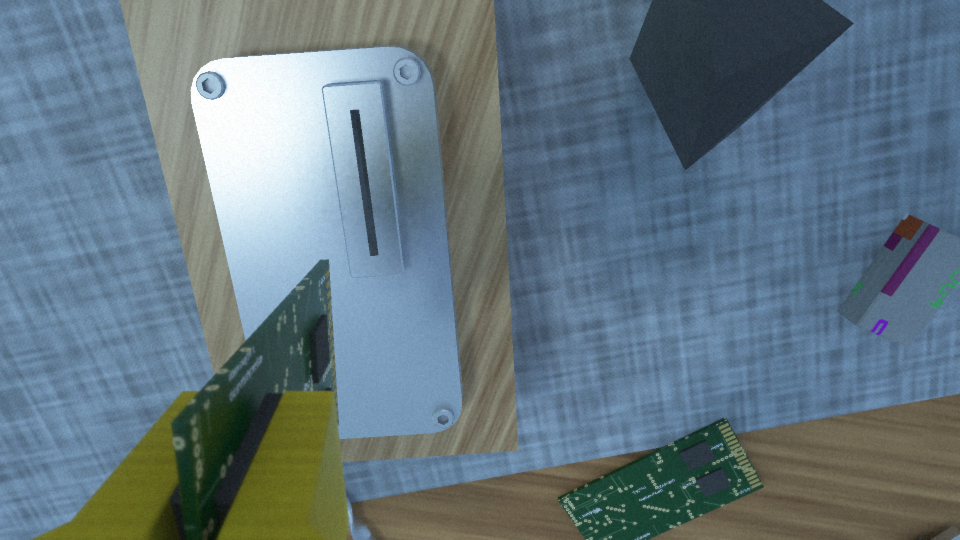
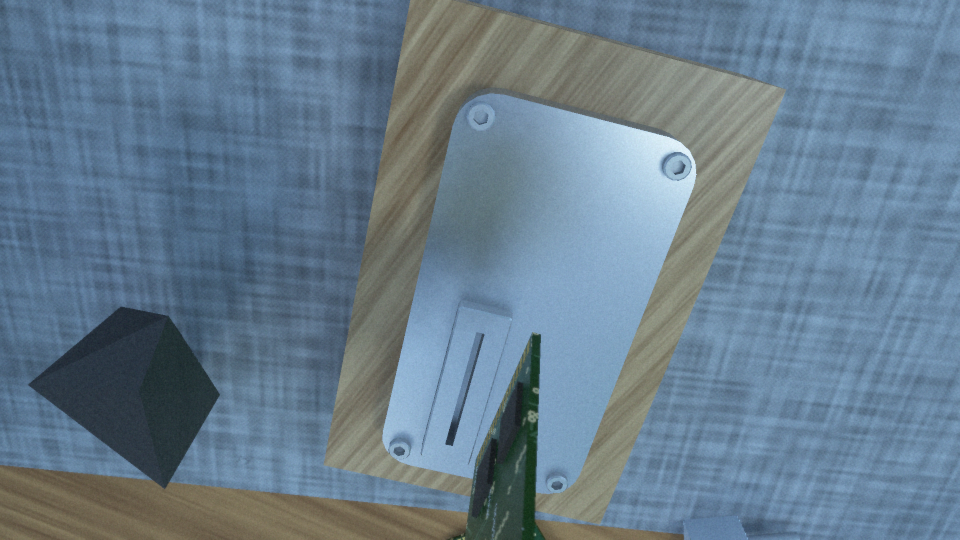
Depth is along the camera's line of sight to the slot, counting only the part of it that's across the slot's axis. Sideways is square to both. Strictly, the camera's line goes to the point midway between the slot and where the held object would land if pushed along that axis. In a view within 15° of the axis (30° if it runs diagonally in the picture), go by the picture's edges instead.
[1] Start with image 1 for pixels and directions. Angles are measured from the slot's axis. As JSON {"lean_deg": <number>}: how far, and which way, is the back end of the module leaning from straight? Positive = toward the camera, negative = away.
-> {"lean_deg": 8}

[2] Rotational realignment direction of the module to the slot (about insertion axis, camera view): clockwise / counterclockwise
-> counterclockwise

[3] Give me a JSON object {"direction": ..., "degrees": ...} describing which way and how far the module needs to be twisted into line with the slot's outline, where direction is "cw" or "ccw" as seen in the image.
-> {"direction": "ccw", "degrees": 4}

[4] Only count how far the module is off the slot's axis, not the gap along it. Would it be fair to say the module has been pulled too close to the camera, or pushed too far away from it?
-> pushed

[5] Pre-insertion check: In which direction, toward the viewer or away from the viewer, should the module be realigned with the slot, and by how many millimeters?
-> Toward the viewer, 22.0 mm

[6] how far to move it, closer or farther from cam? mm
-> closer, 22.0 mm
